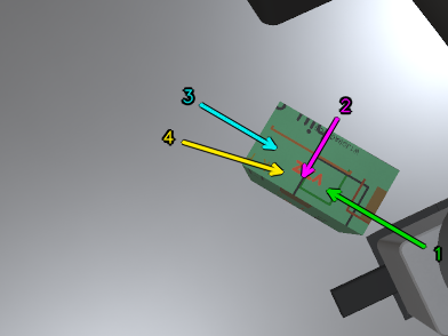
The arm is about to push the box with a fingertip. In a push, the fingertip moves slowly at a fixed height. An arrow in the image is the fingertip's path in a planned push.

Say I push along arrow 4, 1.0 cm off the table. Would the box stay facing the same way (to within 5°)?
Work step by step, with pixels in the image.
The push goes from [183, 142] to [281, 172].
In the image, it goes mostly right.
The center of mass is at [313, 176]. Projected to the push's height, it's at [309, 181].
The push's line passes through the center of mass.
Pushing right, through the center of mass, slides it with almost no turn.
Answer: Yes.
